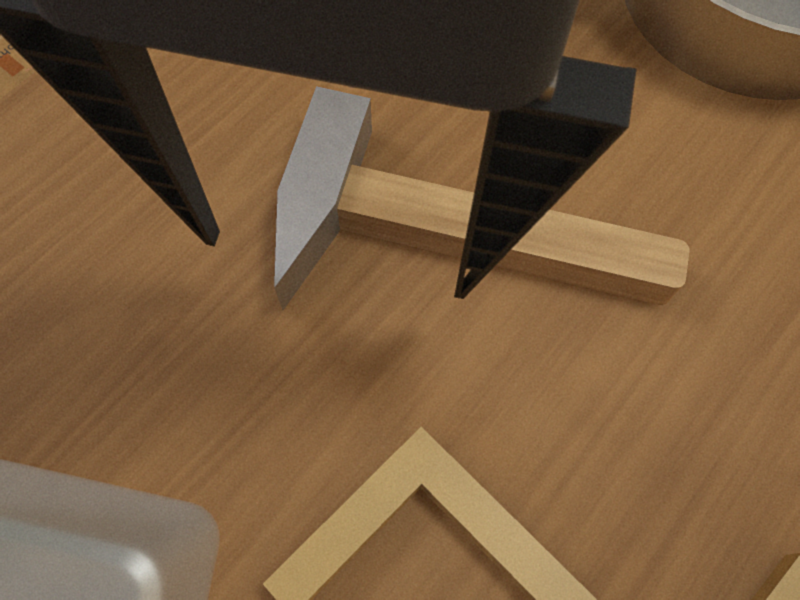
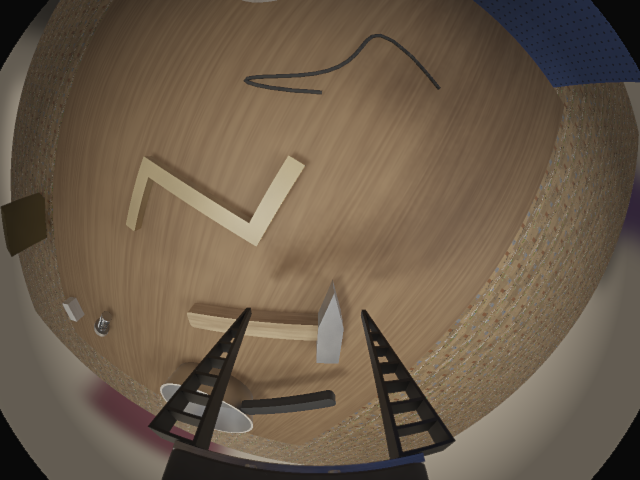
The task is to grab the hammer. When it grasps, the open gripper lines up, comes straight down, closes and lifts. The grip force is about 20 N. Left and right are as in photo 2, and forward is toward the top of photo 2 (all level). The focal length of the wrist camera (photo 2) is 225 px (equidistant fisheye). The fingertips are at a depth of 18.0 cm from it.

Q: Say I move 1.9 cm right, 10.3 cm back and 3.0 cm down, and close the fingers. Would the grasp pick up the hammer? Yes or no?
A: No
